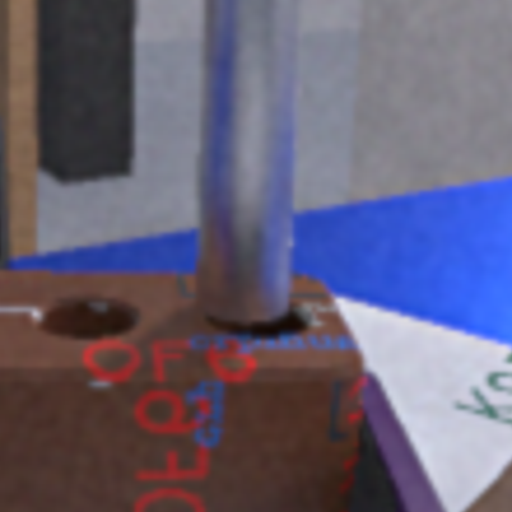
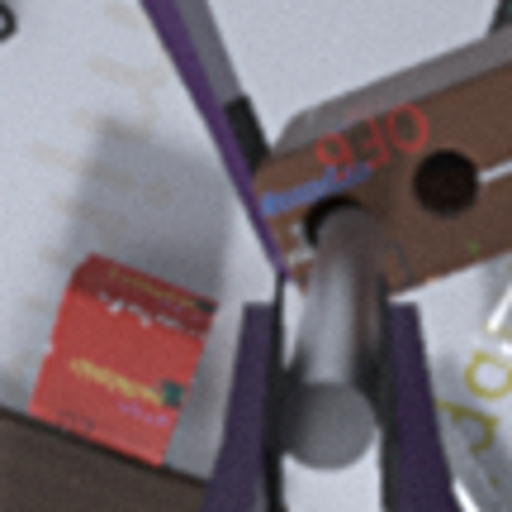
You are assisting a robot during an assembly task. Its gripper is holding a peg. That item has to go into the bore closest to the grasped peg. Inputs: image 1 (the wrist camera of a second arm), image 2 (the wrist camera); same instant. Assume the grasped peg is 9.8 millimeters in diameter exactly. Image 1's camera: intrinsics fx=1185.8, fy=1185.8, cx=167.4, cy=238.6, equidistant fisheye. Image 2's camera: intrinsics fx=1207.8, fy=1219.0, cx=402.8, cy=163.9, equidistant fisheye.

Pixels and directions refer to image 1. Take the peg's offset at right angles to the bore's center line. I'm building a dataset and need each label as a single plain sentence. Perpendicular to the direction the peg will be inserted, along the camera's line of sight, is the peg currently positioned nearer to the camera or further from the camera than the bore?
It is positioned further from the camera.

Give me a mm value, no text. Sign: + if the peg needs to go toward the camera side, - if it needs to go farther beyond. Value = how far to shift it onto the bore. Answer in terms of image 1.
3

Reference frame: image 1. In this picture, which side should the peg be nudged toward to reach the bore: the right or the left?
It should be nudged toward the right.
